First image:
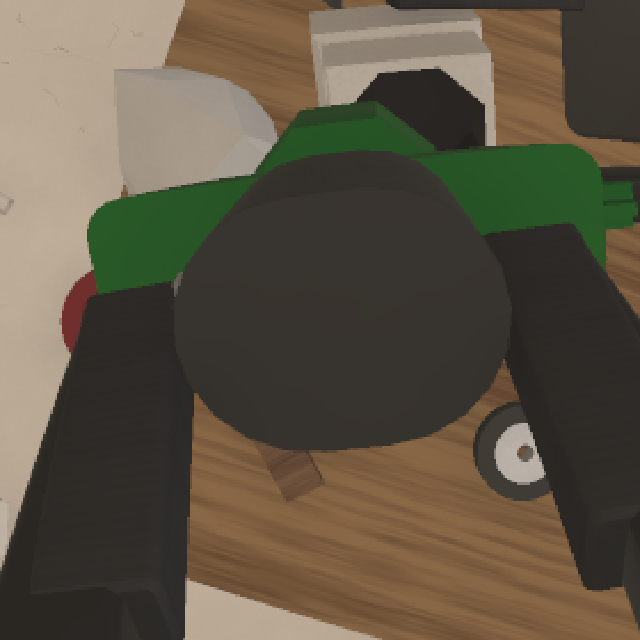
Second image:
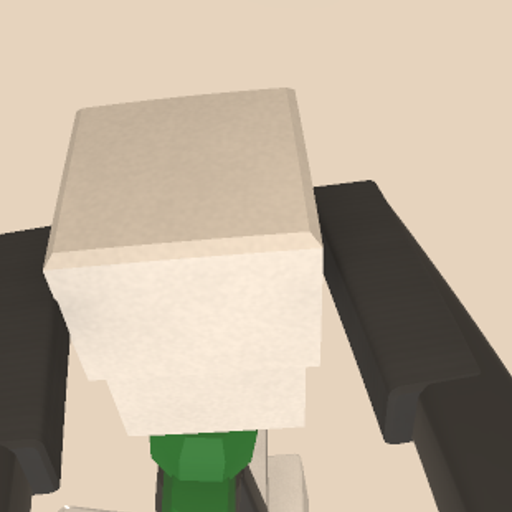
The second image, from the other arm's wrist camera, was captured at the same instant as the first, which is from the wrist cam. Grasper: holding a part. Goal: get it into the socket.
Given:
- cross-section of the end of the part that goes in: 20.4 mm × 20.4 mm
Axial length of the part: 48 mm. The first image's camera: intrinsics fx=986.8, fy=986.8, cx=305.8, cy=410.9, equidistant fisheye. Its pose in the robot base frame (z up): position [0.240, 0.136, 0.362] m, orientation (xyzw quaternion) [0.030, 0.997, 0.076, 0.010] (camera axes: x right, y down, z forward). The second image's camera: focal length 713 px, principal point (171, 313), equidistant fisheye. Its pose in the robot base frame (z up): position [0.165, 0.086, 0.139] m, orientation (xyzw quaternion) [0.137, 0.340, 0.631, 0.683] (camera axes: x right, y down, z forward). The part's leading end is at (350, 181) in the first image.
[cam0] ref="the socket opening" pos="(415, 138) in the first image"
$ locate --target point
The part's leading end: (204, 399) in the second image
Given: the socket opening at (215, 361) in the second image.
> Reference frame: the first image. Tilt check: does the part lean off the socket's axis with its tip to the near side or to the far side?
far side
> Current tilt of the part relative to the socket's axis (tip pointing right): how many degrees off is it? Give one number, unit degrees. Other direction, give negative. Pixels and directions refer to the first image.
2
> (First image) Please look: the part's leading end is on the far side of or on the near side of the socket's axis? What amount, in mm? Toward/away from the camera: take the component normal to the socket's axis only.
5.9 mm to the near side
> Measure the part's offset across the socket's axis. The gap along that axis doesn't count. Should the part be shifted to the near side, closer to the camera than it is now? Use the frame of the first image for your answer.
No
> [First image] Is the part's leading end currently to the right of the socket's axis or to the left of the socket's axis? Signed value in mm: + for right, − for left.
-9.7
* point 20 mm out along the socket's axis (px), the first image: (432, 187)
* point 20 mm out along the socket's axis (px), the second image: (226, 429)
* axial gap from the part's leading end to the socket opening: 26.7 mm
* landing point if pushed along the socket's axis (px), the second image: (186, 308)
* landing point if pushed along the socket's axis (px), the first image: (340, 117)
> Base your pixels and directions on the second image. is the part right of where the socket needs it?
no
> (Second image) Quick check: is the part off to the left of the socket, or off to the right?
It's off to the left.
